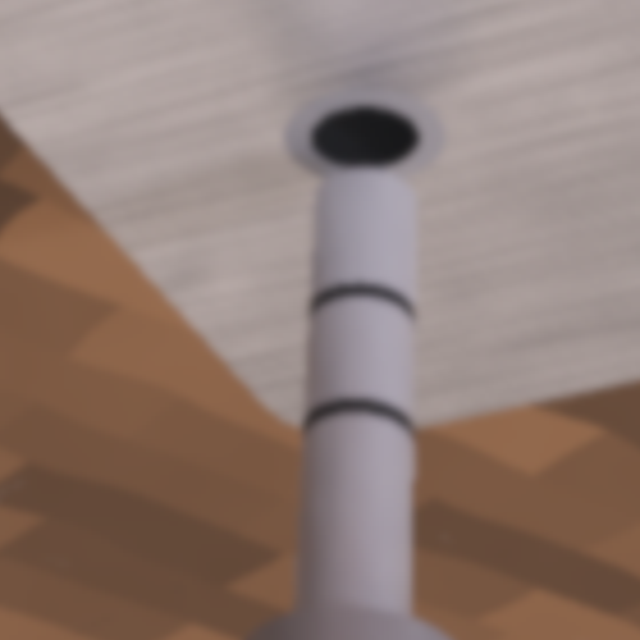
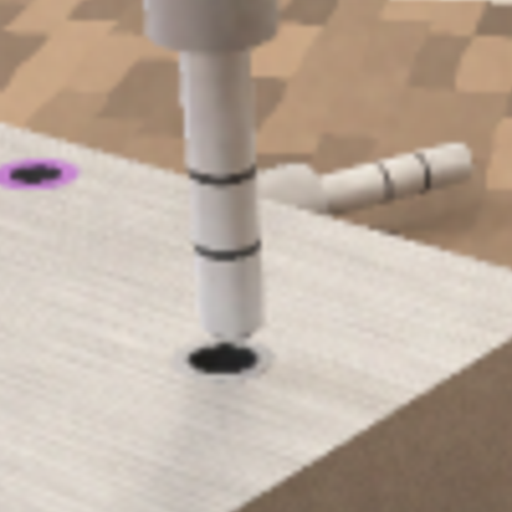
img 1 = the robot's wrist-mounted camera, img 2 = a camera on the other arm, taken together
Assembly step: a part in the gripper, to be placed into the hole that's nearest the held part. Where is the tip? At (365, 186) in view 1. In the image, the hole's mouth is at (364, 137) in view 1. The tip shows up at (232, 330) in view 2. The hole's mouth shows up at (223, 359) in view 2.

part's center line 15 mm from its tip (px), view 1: (358, 403)
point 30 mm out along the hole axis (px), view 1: (369, 607)
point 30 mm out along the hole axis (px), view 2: (208, 57)
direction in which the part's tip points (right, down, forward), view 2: [0.00, 0.83, 0.56]
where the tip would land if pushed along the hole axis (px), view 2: (234, 356)
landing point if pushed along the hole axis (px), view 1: (365, 148)
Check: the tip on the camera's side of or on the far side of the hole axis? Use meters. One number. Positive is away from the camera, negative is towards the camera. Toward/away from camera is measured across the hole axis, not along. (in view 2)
0.0005
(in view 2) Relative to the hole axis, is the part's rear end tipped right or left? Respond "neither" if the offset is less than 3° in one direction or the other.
neither
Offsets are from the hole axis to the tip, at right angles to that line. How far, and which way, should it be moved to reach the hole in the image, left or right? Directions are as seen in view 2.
1.1 mm left
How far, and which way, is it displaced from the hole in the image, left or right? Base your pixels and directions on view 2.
1.1 mm right
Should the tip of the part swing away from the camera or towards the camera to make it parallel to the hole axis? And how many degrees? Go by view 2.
3° towards
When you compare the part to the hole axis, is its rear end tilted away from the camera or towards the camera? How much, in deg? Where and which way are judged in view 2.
3° towards
